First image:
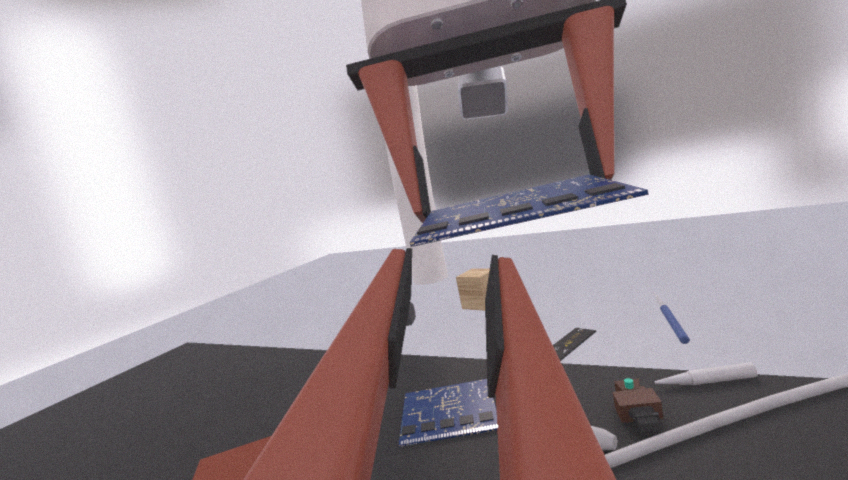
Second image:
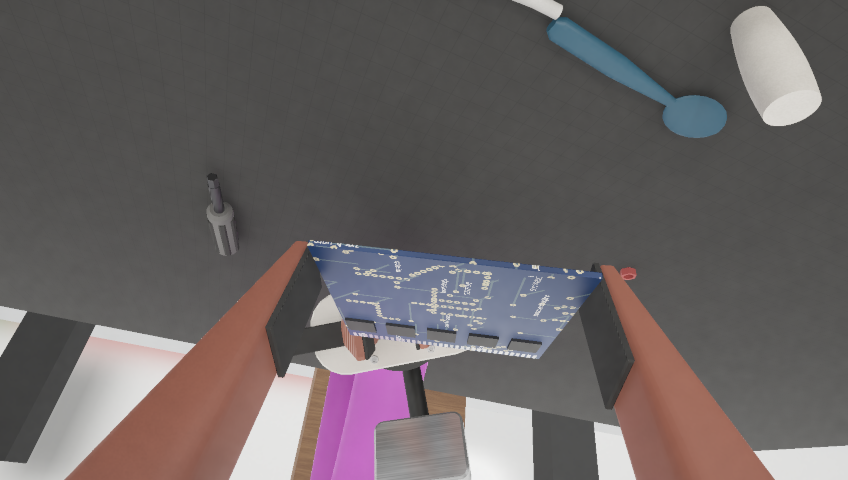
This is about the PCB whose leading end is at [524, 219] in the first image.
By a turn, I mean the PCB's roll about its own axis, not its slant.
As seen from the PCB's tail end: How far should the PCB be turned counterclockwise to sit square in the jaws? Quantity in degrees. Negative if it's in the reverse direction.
2.1
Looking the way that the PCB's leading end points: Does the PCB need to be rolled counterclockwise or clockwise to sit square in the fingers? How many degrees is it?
Counterclockwise, 2.1 deg
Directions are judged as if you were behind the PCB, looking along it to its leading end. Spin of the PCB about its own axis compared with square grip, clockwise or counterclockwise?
Clockwise
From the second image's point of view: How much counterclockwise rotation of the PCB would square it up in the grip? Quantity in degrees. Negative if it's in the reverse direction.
2.1
